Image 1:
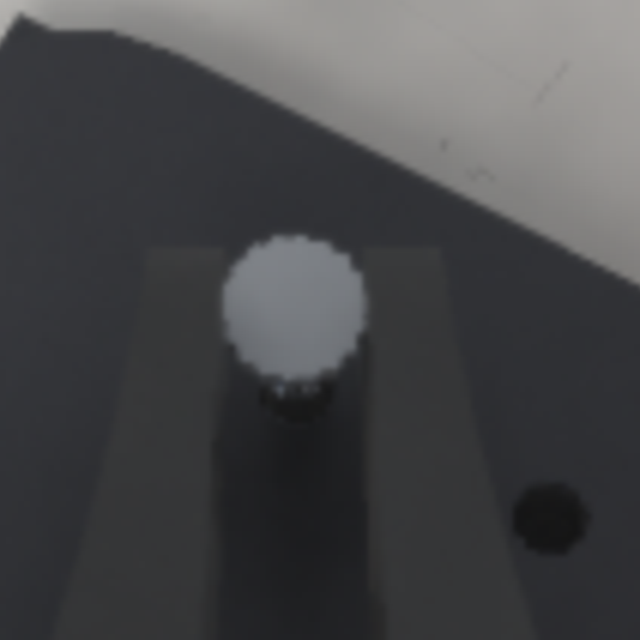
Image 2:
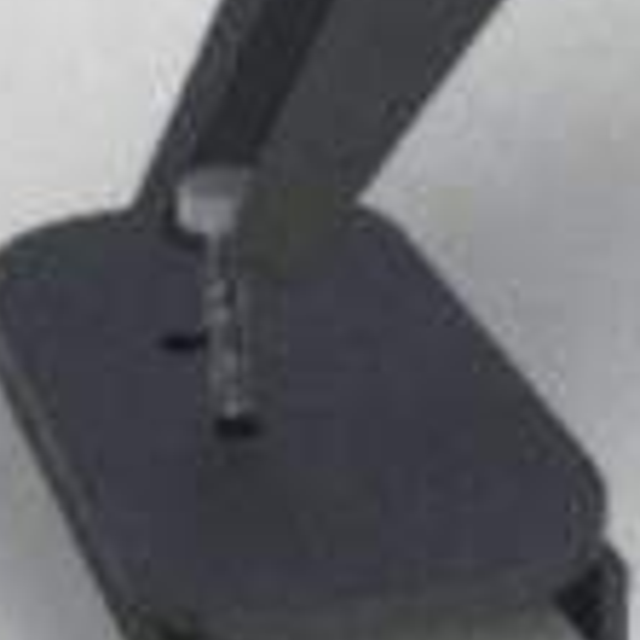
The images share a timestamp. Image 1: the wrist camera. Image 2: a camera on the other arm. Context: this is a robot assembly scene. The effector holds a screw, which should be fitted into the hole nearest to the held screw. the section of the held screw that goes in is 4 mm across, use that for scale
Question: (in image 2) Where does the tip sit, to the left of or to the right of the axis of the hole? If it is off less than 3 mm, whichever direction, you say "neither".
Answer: neither
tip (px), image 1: (296, 374)
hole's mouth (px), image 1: (296, 387)
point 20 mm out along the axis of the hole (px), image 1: (293, 337)
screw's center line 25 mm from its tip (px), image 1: (294, 309)
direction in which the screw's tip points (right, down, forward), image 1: [0.01, 0.28, 0.96]
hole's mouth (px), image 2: (236, 426)
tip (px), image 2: (232, 405)
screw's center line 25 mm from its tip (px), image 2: (224, 190)
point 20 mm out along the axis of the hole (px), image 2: (230, 258)
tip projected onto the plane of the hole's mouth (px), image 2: (233, 428)
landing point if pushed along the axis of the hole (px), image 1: (297, 380)
